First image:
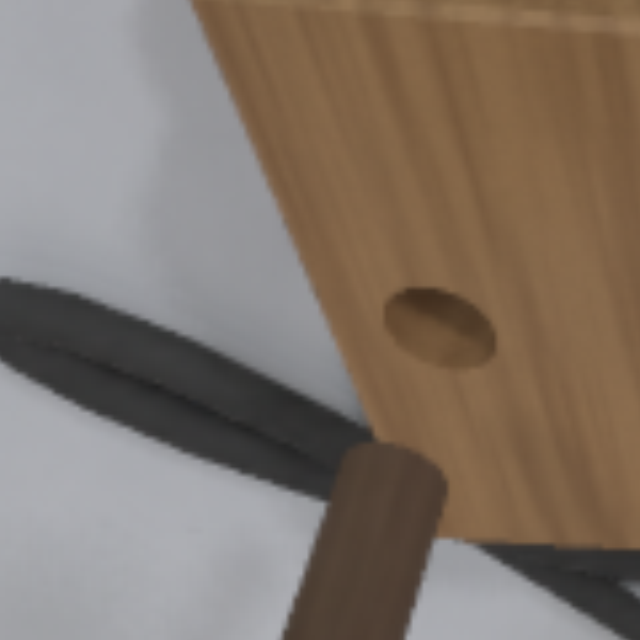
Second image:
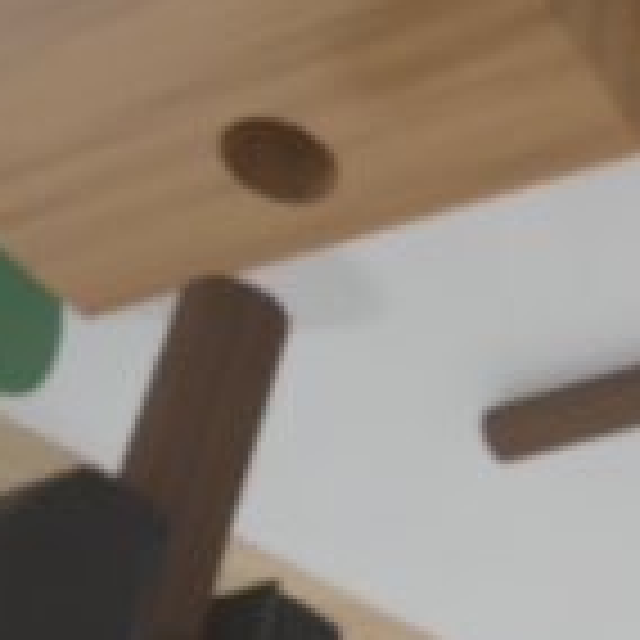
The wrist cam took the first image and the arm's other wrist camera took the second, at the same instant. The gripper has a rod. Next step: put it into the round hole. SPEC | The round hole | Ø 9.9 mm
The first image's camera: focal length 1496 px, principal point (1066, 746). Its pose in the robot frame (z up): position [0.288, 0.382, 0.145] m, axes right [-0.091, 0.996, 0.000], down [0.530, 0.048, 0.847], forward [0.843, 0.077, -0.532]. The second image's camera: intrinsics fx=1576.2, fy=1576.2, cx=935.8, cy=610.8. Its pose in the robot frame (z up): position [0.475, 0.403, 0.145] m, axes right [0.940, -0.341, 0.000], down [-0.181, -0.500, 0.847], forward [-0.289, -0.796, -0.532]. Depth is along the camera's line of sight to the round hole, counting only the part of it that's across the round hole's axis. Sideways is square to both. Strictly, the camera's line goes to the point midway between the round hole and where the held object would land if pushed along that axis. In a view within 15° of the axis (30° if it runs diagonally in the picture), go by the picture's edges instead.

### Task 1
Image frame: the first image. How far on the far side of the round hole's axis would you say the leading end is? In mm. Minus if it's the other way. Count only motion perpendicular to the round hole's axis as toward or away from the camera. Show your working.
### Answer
The first image: leading end at (396, 476), round hole at (440, 329)
The second image: leading end at (235, 312), round hole at (279, 161)
Let g be the gap along the axis, d the offset away from the first image's camera, and s the offset to the right in the first image
s ≈ 0.2 mm
In the first image it looks 13.1 mm out along the axis: 0.73 g + 0.69 d = 13.1
In the second image it looks 12.6 mm out along the axis: 0.72 g - 0.29 d - 0.62 s = 12.6
Solving: g = 17.8 mm, d = 0.2 mm
So: 0.2
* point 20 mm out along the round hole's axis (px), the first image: (388, 494)
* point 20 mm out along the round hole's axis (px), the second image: (224, 335)
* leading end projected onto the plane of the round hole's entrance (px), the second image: (283, 160)
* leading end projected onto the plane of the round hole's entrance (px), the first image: (441, 333)
